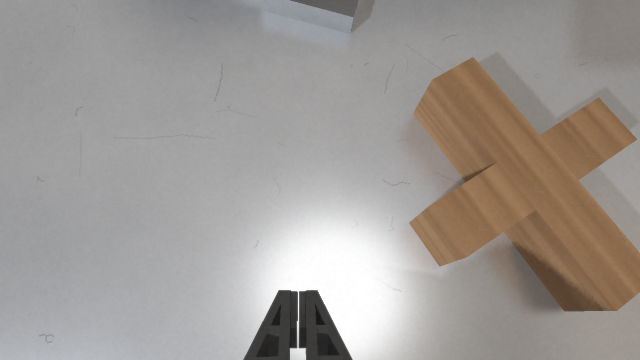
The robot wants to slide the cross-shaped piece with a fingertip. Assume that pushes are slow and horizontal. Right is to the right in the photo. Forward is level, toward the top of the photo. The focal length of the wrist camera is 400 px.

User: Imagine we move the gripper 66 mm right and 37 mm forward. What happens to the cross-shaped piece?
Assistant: It slides along with almost no turn.

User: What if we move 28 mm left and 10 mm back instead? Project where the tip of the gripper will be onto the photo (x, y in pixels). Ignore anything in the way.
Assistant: (212, 331)

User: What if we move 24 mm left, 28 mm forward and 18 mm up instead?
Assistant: (224, 207)

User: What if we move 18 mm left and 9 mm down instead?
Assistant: (249, 301)

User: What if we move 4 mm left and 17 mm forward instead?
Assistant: (288, 252)

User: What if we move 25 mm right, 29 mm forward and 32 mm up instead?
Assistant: (383, 195)
